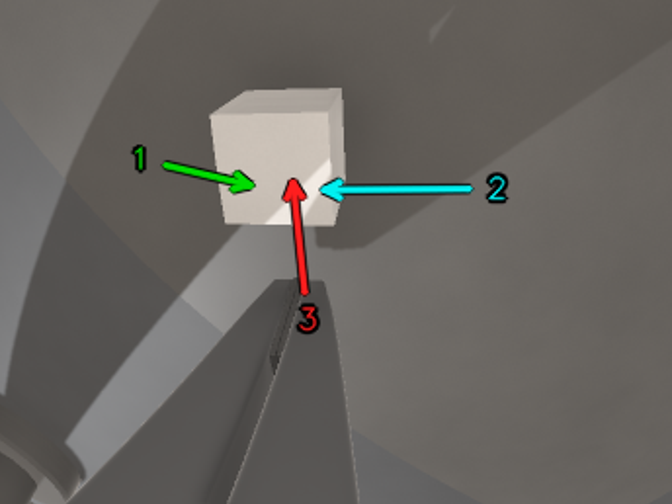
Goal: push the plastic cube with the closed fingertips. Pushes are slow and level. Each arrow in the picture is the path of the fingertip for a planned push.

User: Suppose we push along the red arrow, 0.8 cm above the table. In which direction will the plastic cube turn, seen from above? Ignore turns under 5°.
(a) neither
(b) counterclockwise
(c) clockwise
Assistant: a
